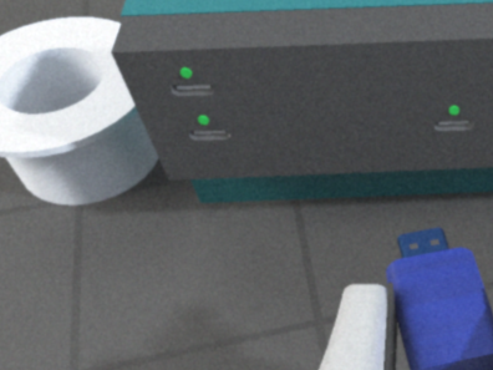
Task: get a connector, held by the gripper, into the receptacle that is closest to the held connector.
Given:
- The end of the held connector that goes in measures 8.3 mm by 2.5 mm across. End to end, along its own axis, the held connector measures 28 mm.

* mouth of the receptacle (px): [454, 125]
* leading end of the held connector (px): [420, 234]
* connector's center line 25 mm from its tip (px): [455, 355]
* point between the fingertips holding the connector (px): [448, 306]
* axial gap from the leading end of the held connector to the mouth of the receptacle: 41.6 mm
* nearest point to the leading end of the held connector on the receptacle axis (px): [465, 276]
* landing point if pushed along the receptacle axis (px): [414, 78]
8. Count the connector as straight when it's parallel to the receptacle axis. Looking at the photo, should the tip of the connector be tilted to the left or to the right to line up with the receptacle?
To the right.
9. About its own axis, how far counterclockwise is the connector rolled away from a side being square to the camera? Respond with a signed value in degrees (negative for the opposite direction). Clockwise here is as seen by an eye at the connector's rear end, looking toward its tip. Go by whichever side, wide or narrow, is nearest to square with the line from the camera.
-8.8
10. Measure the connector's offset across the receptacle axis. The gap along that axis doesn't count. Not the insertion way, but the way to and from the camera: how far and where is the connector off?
12.8 mm too close to the camera
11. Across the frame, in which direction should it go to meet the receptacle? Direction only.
right
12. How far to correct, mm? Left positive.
-7.7 mm
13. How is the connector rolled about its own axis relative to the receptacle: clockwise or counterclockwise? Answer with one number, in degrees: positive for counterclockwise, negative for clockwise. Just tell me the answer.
-0.5
